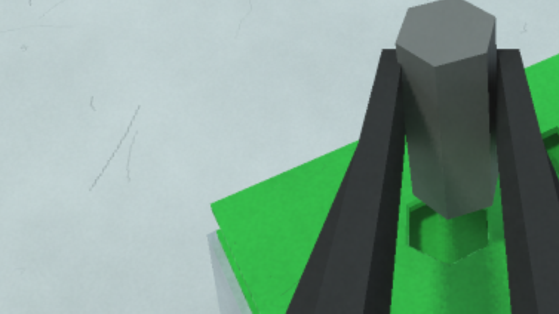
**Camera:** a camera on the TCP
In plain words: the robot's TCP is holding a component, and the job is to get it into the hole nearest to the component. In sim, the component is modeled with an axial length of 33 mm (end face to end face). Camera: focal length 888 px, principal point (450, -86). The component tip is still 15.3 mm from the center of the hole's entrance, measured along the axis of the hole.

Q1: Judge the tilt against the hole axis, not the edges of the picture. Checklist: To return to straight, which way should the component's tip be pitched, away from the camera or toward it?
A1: The tip should be pitched 2° toward the camera.

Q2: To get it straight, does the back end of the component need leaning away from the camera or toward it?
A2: Away from the camera

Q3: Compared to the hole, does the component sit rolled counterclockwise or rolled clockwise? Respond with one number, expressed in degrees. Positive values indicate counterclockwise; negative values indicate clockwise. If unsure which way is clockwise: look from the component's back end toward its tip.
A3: -13

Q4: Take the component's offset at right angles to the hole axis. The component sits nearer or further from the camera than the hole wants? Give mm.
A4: Nearer, 4 mm.

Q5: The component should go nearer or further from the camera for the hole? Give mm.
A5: Further, 4 mm.

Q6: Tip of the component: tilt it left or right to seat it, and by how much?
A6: Left by 3°

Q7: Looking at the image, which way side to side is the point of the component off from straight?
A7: Right
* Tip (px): (456, 181)
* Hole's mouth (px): (448, 223)
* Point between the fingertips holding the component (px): (450, 81)
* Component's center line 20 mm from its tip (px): (450, 93)
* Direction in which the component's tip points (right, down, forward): [0.05, 0.82, 0.57]
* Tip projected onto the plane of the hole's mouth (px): (456, 242)
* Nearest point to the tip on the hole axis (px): (448, 162)
